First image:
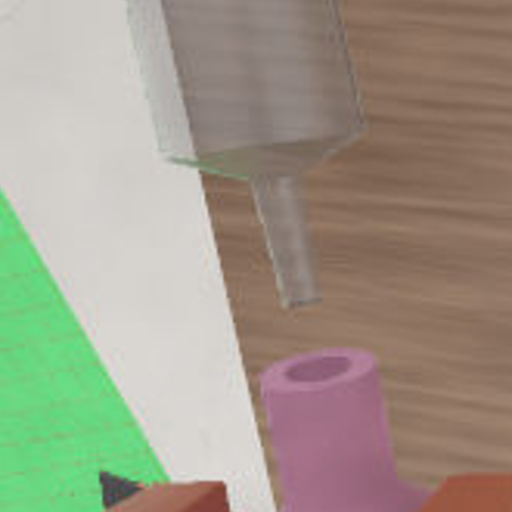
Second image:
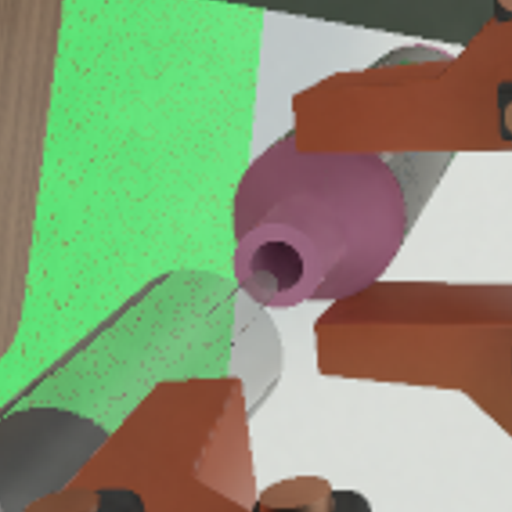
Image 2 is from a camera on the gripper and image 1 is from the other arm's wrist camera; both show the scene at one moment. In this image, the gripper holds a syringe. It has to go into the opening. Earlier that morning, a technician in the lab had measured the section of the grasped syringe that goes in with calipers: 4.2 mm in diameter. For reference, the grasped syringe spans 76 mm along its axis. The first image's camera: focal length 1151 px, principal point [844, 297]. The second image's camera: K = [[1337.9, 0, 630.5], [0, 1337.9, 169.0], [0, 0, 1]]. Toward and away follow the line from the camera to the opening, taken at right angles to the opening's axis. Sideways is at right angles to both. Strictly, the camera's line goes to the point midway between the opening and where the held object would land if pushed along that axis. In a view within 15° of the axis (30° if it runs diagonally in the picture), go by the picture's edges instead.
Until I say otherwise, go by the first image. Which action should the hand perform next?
Swing the syringe's back end 12° toward the camera, pivoting on its tip. Then push it straight in.
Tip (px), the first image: [304, 303]
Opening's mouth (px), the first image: [318, 368]
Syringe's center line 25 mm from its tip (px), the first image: [243, 36]
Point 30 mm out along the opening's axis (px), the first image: [256, 57]
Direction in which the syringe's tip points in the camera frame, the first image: [0.14, 0.97, 0.17]
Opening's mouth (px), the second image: [277, 266]
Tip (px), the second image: [264, 284]
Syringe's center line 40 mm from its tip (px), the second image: [71, 478]
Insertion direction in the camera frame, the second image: [0.00, -0.23, 0.97]
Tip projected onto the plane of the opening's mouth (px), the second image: [280, 265]
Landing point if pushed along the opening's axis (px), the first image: [317, 370]
